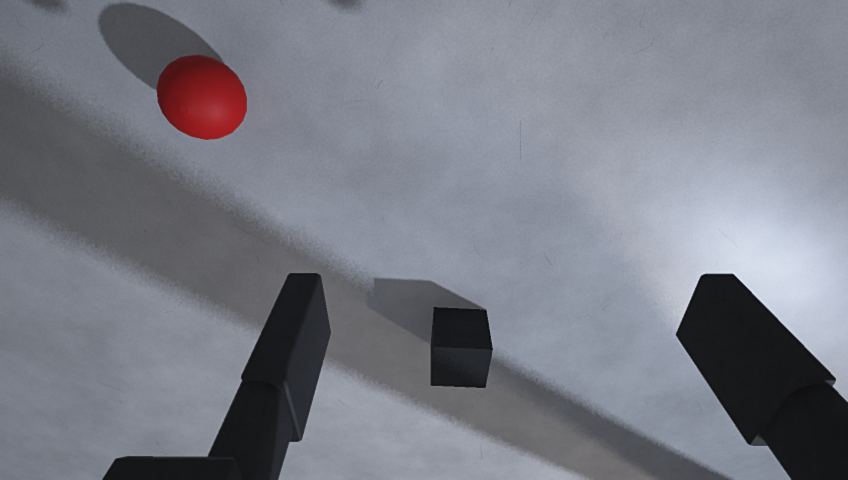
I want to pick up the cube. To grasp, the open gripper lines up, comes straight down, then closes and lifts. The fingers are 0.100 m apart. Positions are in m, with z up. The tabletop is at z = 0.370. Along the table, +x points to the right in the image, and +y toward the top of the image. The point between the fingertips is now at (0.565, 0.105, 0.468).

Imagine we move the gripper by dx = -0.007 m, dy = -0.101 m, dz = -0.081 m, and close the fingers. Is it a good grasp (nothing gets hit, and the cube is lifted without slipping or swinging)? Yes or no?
Yes

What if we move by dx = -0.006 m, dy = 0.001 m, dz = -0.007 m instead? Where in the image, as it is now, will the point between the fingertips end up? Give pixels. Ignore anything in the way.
(479, 287)
